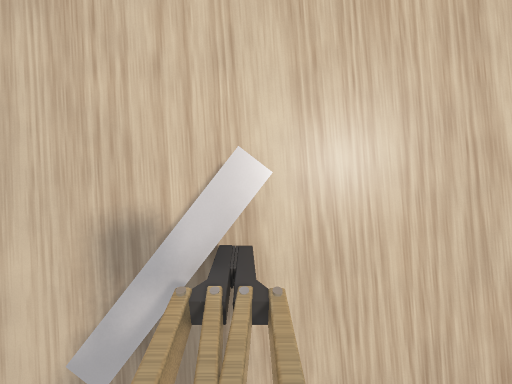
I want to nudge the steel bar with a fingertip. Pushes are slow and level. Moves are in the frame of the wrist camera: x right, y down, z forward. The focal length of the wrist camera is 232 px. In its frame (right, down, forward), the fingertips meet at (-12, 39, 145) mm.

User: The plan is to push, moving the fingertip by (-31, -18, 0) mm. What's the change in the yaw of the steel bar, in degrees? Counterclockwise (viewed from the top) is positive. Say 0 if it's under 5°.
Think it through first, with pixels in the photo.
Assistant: The push goes from (236, 255) to (186, 226).
In the photo, it goes mostly left.
The center of mass is at (180, 260).
The push's line passes above the center of mass.
Pushing left, above the center of mass, turns it counterclockwise.
Answer: 25
